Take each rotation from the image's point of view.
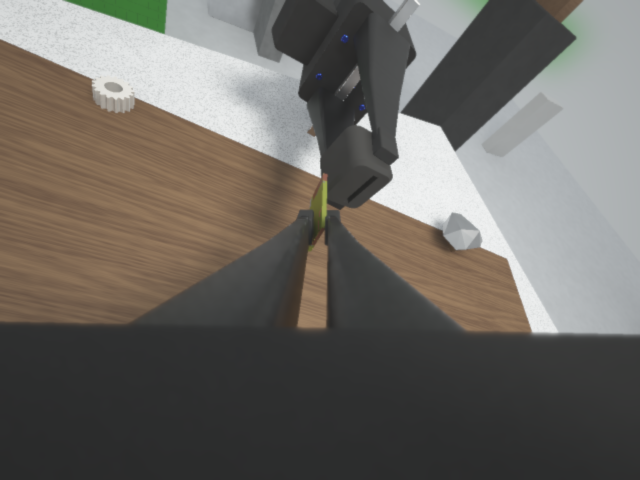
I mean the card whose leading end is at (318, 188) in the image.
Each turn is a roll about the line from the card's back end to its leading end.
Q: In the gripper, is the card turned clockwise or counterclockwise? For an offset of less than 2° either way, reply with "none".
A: clockwise
